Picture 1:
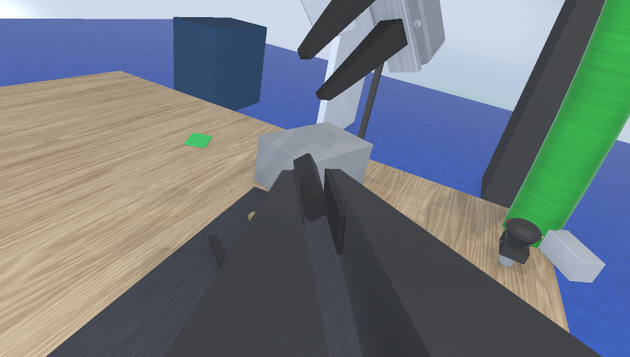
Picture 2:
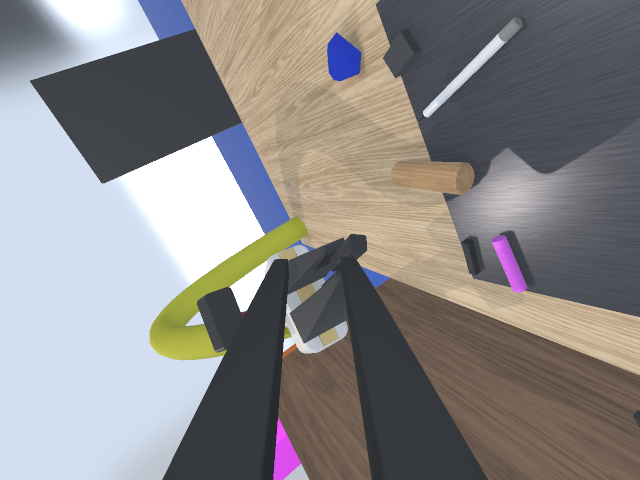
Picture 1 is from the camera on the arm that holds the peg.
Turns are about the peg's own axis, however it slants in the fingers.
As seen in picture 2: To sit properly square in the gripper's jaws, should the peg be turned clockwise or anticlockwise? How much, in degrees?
28° anticlockwise
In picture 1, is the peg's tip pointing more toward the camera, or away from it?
away
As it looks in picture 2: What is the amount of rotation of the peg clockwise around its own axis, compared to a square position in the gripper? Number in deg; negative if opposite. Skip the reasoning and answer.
28
